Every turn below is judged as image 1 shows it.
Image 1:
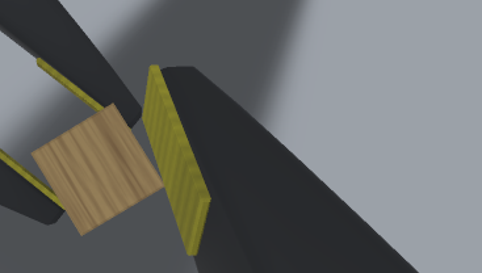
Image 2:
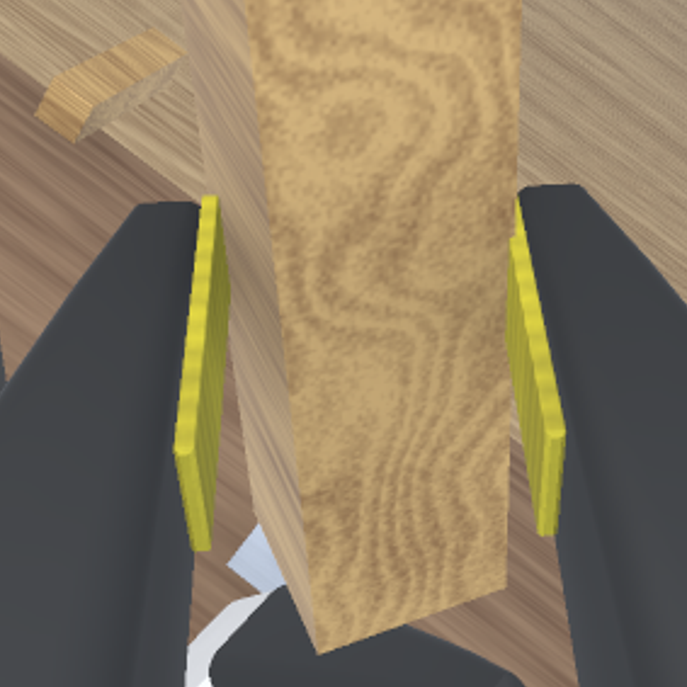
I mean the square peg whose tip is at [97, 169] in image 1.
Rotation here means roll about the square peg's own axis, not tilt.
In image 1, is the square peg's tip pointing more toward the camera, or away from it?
toward
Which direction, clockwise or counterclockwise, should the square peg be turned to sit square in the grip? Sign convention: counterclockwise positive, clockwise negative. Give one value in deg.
20.0
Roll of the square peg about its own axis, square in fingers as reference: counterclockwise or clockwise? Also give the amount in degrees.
clockwise, 20.0°
